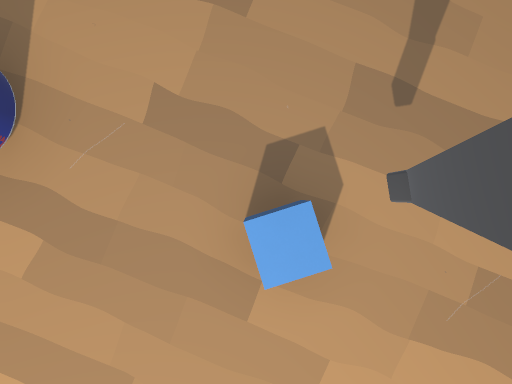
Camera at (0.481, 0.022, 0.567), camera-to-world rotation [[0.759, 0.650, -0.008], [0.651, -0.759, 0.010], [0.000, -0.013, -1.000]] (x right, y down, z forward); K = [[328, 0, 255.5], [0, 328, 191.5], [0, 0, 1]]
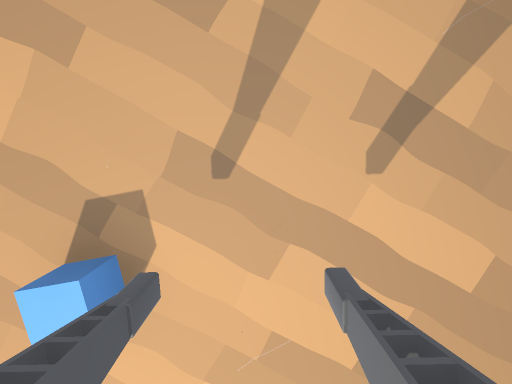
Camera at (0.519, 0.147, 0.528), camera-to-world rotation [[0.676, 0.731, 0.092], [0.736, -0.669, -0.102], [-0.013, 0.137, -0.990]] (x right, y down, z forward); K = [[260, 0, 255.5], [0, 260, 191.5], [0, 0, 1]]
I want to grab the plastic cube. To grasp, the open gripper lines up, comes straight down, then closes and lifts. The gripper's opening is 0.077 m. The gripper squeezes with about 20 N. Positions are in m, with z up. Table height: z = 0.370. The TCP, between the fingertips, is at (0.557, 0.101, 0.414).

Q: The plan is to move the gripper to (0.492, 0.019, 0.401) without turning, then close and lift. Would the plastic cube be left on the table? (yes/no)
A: no
